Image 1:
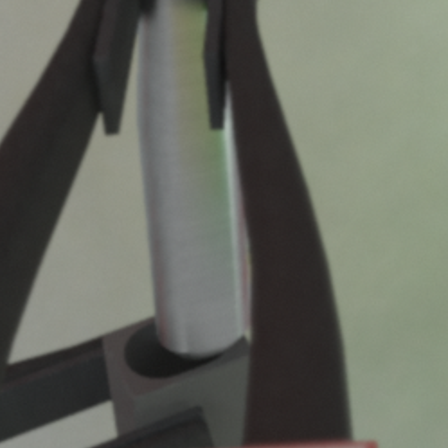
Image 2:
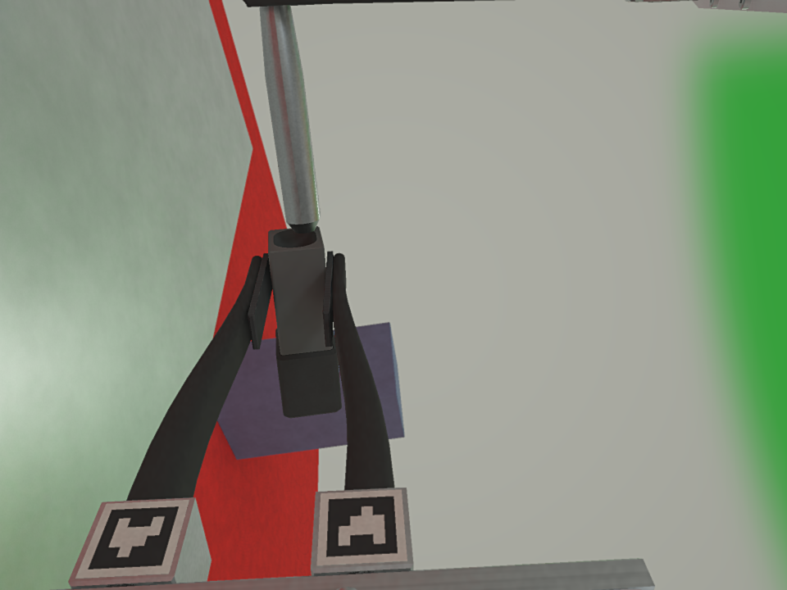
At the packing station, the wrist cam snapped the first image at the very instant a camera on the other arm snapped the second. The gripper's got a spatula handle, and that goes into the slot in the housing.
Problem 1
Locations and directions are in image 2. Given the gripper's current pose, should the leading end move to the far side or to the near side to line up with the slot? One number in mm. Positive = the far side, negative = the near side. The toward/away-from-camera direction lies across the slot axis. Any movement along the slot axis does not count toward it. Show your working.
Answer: Image 2: leading end at (305, 229), slot at (294, 237)
Image 1: leading end at (205, 343), slot at (177, 343)
Let g be the gap along the axis, d the offset away from image 2's camera, and s the offset to the right in image 2
s ≈ 3.5 mm
In image 2 it looks 2.6 mm out along the axis: 0.95 g + 0.31 d = 2.6
In image 1 it looks 4.6 mm across the axis (right is positive): 0.96 d + 0.27 s = 4.6
Solving: g = 1.5 mm, d = 3.8 mm
Answer: -3.8
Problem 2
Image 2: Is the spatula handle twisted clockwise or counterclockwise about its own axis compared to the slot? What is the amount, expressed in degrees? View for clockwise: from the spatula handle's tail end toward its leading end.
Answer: 5° clockwise
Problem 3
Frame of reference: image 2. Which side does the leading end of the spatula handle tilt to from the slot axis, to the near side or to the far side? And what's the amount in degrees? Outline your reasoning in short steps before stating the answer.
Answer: If it were straight, the spatula handle would be seen about 73° from end-on
It's seen about 74° from end-on
Its tail end leans 74 - 73 = 1° to the far side, so its leading end points to the near side
Answer: 1° to the near side
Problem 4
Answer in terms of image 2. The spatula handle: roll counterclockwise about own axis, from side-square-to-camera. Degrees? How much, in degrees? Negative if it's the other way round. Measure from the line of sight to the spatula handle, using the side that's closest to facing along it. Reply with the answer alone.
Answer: -4
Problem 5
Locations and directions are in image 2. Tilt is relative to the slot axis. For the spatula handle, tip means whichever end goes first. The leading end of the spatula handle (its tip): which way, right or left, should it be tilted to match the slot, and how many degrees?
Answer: Left, 2°
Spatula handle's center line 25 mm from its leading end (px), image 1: (196, 228)
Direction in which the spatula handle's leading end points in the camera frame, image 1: [-0.01, 0.88, 0.48]
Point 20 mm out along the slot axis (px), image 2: (288, 176)
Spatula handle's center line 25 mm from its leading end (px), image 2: (294, 152)
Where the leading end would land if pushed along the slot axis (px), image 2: (305, 233)
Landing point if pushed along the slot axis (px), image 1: (205, 349)
